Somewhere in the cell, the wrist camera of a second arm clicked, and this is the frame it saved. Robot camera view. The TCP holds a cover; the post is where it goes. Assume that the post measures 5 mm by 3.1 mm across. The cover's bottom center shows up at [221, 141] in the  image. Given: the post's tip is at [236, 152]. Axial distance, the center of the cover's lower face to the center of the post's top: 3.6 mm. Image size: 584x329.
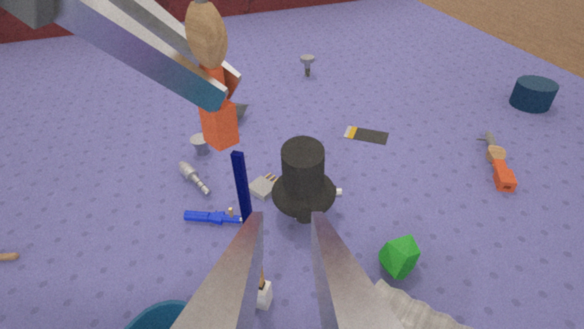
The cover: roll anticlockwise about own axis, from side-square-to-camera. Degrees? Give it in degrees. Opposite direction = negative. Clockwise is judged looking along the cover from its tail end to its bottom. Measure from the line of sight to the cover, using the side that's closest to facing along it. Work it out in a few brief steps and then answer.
Across its bottom, its midline runs from [211, 146] to [232, 137]
Square to the camera, that would run from [209, 143] to [234, 140]
So it's rolled about 29° anticlockwise
So: 29

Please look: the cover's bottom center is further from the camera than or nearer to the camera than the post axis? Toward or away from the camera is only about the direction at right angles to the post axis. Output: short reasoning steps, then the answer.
Bottom at [221, 141], post at [236, 152]
Gap along the axis ≈ 3.6 mm
Pushed straight on, it lands at [223, 148]
Its miss has a component of 6.4 px further from the camera
Scale that way ≈ 1.35 px/mm
Offset = 6.4 / 1.35 = 4.7 mm
So: Further

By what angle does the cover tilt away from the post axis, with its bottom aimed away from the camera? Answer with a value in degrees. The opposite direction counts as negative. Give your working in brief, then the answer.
Bottom at [221, 141]
50 mm back along its center line: [204, 22]
If it were straight, that would be at [199, 25]
The difference has a component of 2.5 px further from the camera
At about 0.87 px/mm, that's 2.5 / 0.87 = 2.9 mm
Its tail end leans asin(2.9 / 50) = 3° that way, so its bottom points nearer to the camera
So: -3

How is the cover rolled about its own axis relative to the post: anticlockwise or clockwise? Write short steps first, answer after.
Across its bottom, its midline runs from [211, 146] to [232, 137]
Matched to the post, that would run from [215, 148] to [227, 135]
So it's rolled about 29° clockwise
So: Clockwise

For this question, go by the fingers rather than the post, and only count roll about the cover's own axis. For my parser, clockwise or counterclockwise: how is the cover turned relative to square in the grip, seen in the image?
clockwise
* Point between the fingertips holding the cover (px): [229, 96]
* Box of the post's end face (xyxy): [229, 149, 243, 155]
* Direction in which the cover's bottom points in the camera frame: [0.02, 0.82, 0.57]
